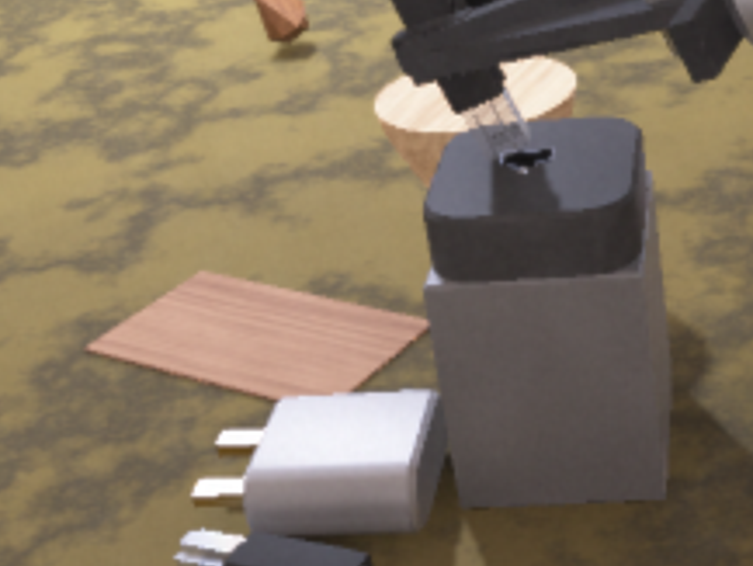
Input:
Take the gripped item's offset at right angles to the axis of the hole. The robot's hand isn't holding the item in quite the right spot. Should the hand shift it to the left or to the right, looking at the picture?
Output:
It should shift it to the right.
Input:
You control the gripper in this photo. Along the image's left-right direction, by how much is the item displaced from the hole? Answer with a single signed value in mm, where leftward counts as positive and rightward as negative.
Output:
+3.9 mm
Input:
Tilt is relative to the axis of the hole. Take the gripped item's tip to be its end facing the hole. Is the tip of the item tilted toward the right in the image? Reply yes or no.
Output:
yes
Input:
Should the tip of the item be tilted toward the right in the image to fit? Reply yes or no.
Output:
no
